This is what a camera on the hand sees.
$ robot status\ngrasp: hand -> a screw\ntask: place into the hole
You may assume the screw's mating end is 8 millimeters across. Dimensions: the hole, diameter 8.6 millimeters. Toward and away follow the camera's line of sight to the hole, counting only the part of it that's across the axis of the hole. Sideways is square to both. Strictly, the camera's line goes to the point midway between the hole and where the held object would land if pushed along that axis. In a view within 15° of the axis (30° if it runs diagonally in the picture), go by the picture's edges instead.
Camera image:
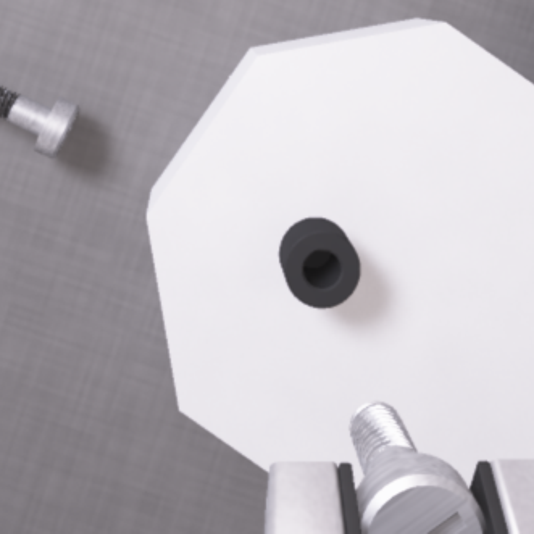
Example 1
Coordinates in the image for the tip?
[375, 427]
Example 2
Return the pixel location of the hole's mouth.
[322, 270]
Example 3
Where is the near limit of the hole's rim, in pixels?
[315, 252]
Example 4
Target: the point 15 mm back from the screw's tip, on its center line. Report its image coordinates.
[398, 482]
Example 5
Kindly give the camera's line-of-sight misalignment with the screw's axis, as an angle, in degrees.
27.1
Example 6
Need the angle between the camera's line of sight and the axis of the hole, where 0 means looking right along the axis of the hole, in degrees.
18.6
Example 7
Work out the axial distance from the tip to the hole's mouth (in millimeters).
74.5
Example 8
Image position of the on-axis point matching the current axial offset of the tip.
[394, 427]
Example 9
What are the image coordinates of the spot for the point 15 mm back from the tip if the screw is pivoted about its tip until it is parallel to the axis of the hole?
[398, 482]
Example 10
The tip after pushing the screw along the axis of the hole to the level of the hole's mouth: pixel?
[310, 269]
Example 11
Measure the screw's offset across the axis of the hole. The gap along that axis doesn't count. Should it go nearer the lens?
No
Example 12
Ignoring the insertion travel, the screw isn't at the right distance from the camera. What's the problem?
It's too close to the camera.
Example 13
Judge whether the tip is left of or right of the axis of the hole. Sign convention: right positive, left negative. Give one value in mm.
-2.5
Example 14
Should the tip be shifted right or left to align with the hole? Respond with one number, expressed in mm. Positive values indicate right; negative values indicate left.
2.5
